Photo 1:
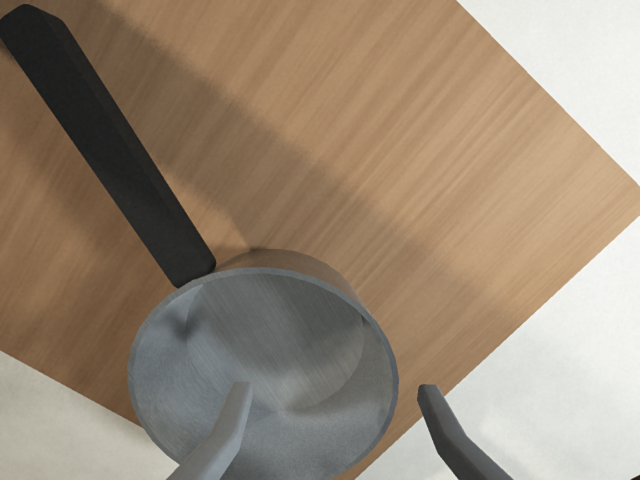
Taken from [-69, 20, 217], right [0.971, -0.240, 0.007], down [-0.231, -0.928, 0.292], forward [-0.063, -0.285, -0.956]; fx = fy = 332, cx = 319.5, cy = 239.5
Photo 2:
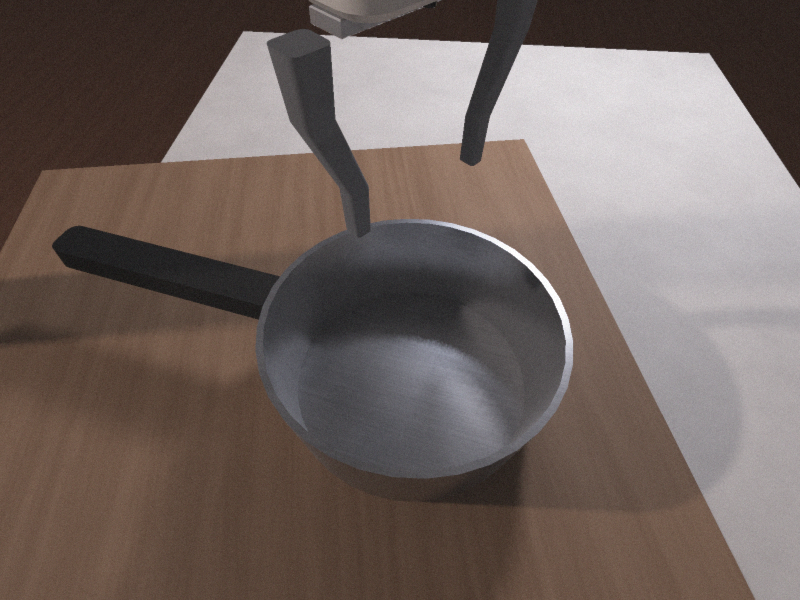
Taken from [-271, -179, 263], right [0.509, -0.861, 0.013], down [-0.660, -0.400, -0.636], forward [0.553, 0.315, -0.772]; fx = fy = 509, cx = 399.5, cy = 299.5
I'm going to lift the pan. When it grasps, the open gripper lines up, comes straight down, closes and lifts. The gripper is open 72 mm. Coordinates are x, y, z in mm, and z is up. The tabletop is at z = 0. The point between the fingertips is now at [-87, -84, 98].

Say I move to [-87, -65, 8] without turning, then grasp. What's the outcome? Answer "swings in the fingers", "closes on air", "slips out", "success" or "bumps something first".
swings in the fingers
